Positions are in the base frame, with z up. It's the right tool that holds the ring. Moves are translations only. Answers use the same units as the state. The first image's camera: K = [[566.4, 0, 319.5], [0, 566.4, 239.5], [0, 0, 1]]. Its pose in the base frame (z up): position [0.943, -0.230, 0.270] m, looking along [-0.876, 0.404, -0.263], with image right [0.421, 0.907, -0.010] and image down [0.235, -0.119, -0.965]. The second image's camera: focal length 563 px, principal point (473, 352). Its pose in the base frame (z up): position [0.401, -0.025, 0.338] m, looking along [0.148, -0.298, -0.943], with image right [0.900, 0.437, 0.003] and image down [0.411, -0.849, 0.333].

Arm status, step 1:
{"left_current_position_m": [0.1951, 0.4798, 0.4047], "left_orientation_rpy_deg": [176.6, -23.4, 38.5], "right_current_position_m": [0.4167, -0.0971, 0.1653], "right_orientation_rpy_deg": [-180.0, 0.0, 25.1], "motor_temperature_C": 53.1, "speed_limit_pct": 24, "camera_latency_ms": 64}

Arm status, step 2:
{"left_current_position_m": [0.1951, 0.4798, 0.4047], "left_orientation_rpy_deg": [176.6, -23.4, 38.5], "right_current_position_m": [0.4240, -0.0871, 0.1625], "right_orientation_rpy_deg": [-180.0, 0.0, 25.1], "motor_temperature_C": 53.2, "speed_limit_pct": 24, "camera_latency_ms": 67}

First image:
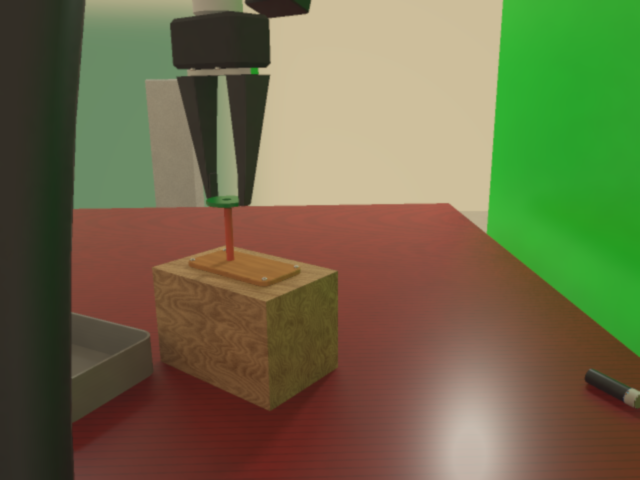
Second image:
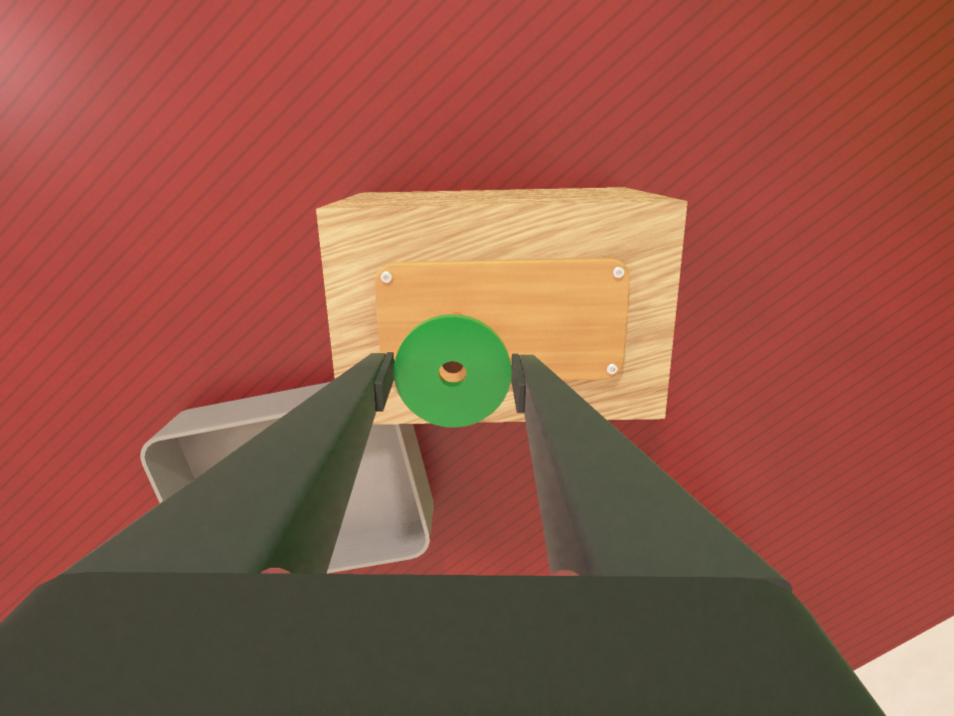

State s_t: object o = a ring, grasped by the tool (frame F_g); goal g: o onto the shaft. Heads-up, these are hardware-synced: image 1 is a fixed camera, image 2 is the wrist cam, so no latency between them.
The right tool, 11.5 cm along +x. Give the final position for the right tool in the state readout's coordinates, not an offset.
[0.5390, -0.0871, 0.1625]
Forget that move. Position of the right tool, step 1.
[0.4167, -0.0971, 0.1653]
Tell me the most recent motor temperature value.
53.2 C
